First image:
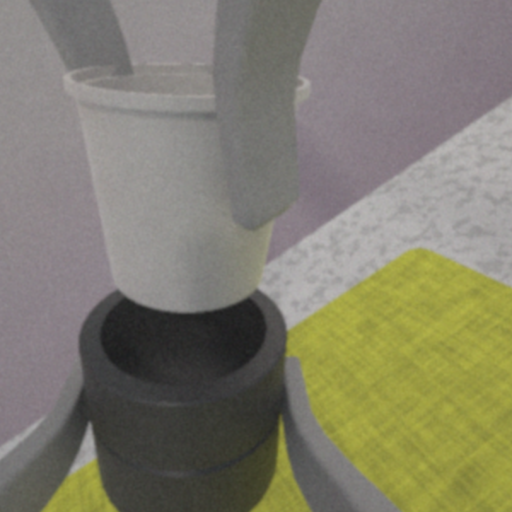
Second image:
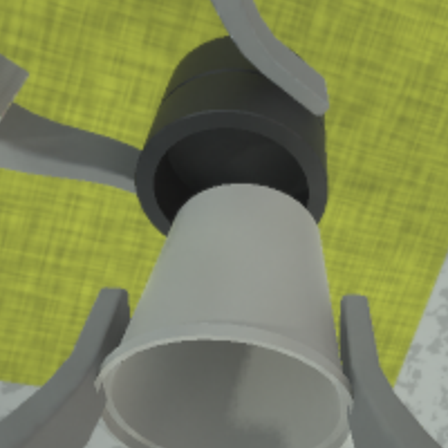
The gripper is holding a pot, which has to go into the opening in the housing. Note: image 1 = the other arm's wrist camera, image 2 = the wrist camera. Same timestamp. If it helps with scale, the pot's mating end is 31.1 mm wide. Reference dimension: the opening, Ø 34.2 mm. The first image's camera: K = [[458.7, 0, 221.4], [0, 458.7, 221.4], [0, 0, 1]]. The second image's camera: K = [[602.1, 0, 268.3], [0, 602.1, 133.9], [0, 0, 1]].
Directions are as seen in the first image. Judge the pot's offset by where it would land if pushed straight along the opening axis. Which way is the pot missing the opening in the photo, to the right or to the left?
It's missing it to the right.

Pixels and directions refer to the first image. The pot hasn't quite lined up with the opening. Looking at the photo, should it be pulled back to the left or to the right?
It should be pulled back to the left.

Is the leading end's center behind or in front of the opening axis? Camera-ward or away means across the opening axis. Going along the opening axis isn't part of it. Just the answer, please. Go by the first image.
Behind

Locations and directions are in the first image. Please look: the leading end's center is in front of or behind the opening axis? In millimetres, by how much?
Behind, 6.1 mm

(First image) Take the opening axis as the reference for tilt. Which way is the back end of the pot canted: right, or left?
It's canted right.

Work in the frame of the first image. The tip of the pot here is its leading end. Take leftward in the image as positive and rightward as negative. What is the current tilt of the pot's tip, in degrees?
2°
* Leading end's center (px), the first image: (188, 268)
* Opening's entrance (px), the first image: (184, 323)
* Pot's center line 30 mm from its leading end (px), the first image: (189, 126)
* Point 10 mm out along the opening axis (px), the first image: (182, 283)
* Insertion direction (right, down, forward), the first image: [0.00, 0.90, 0.43]
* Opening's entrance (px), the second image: (230, 193)
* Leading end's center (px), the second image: (246, 240)
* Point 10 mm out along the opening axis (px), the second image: (225, 224)
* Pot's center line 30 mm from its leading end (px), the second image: (230, 368)
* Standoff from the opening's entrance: 9.7 mm
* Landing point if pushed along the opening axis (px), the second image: (249, 210)
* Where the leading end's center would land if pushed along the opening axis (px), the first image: (189, 306)
